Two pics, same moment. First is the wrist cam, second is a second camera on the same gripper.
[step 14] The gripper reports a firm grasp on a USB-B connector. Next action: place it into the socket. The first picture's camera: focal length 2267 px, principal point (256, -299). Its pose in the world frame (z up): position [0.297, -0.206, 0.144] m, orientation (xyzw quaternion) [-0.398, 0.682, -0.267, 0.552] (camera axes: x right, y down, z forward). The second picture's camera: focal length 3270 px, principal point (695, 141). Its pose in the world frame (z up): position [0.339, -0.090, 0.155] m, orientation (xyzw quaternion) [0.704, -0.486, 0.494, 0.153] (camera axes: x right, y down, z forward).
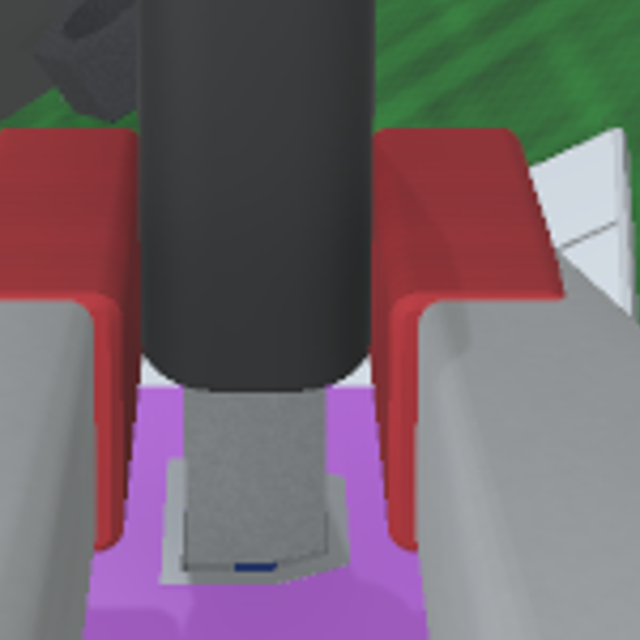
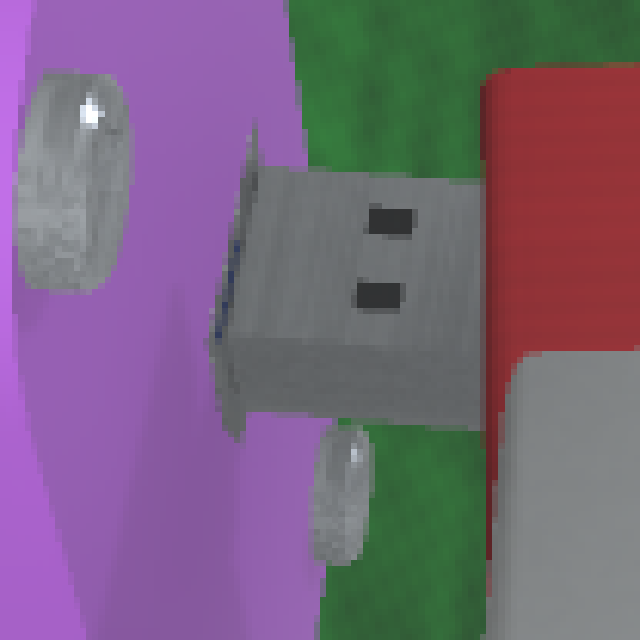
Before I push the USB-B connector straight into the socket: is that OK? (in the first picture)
Yes. It's lined up and straight, so guide it straight in.
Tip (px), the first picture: (256, 517)
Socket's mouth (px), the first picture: (255, 520)
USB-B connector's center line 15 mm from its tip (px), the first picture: (256, 271)
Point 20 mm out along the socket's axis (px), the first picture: (255, 187)
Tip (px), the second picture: (247, 301)
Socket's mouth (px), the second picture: (243, 301)
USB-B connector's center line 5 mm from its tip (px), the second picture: (373, 311)
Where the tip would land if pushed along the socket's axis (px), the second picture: (243, 301)
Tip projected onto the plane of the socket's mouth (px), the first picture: (256, 520)
